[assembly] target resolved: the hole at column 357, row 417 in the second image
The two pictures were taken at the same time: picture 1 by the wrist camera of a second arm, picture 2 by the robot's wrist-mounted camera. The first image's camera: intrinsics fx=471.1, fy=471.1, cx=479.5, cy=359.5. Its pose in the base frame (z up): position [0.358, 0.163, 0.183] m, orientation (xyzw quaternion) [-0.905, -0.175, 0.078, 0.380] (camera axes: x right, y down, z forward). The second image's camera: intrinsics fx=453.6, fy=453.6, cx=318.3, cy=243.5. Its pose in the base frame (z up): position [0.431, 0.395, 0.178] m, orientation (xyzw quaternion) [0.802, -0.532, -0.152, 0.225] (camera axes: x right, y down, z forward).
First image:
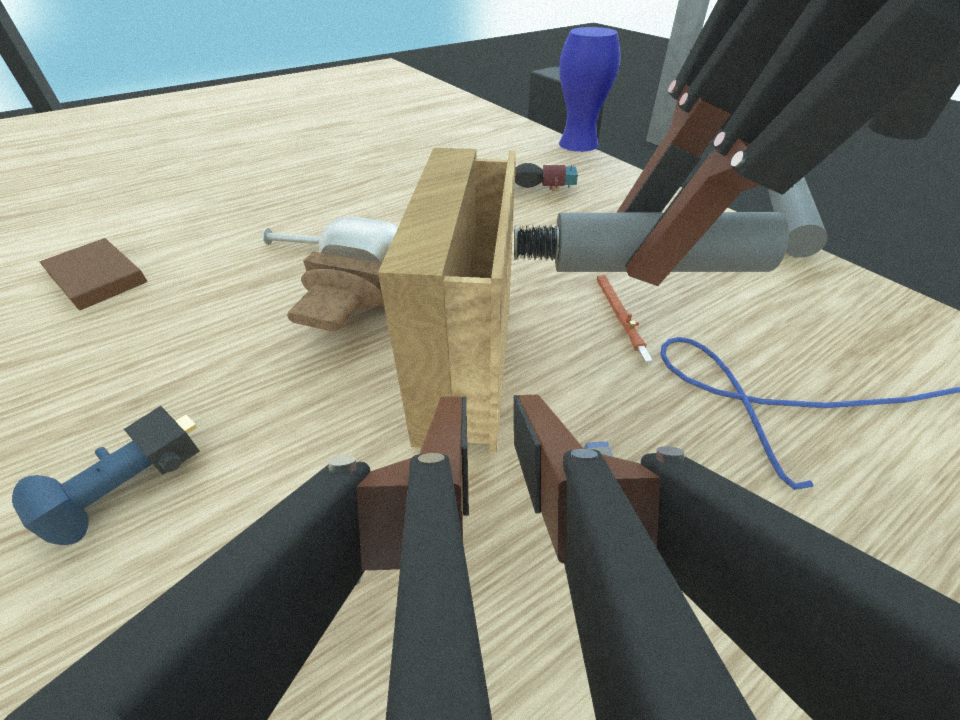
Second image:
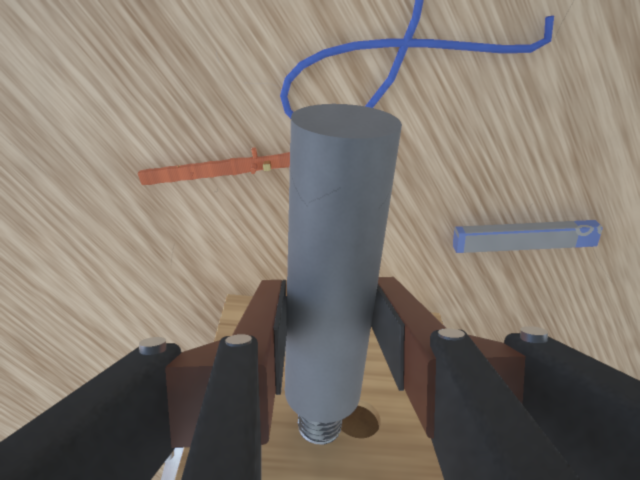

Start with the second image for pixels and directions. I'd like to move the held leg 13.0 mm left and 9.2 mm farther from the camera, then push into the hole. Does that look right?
Not yet. That move goes the wrong way. Tilt the held leg's tail end 3° right, pivoting on its tip. Shift the held leg 13.0 mm right and 9.2 mm farther from the camera. Then guide it straight in.
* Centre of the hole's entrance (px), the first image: (507, 273)
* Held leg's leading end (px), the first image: (514, 242)
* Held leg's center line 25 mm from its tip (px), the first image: (571, 242)
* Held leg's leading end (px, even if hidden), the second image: (319, 425)
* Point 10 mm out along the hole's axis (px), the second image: (362, 400)
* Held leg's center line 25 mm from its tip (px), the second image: (323, 378)
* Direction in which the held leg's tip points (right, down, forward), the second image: [-0.05, 0.84, 0.54]
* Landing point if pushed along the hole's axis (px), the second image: (318, 429)
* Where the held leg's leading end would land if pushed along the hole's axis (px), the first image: (509, 242)

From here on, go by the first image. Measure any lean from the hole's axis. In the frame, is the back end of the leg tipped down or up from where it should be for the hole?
up

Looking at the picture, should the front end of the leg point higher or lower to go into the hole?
higher
